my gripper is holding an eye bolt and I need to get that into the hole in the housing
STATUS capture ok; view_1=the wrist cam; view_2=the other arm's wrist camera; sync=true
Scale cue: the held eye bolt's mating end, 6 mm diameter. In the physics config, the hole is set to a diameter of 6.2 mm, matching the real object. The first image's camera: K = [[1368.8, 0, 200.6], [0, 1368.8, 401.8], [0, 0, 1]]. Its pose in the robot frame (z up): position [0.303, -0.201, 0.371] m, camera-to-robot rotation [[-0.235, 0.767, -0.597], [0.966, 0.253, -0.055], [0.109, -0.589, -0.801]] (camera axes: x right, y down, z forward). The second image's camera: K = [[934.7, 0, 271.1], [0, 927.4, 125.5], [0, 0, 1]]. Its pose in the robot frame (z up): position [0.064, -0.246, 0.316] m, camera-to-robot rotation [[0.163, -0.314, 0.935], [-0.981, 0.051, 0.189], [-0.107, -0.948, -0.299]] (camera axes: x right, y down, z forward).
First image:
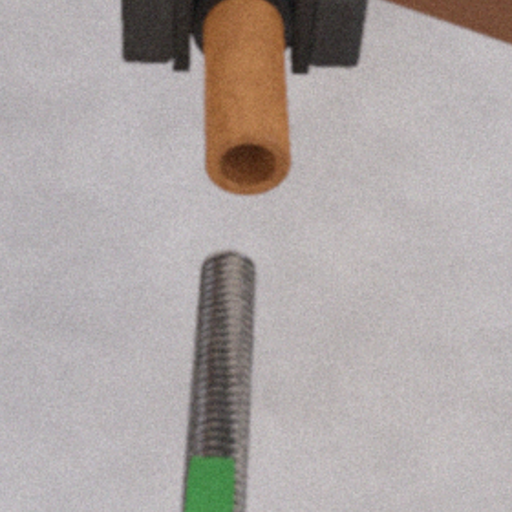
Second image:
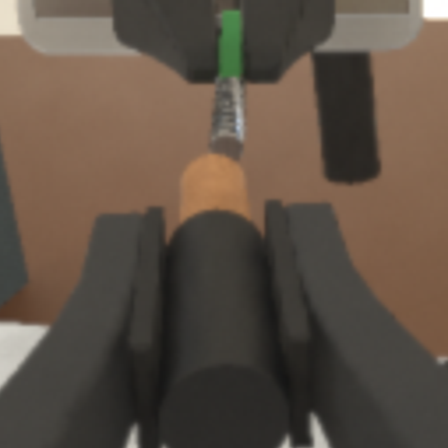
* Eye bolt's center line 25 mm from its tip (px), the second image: [229, 97]
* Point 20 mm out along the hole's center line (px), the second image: [211, 139]
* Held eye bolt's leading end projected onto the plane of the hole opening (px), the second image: [229, 183]
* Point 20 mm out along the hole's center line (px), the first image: [252, 302]
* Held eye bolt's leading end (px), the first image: [228, 269]
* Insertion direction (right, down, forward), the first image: [0.00, -0.79, 0.61]
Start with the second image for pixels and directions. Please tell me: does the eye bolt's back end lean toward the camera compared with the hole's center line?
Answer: Yes
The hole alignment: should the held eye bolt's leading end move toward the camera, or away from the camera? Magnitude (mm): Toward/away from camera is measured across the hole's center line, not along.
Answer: 0 mm
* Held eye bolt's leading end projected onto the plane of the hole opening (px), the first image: [226, 167]
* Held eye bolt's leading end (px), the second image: [226, 149]
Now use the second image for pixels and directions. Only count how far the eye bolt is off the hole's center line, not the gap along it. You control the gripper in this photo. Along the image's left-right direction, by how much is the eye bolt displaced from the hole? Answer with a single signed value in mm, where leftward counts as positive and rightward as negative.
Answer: -2 mm
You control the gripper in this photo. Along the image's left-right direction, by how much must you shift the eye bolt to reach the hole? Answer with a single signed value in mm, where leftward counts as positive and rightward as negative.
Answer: +2 mm
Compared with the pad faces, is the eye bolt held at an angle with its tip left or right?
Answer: Left
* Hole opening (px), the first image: [248, 166]
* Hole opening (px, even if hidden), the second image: [213, 182]
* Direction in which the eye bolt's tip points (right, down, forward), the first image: [0.06, -0.75, 0.66]
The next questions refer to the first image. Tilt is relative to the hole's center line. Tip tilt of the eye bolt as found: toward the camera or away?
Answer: As found, the tip is tilted 4° away from the camera.
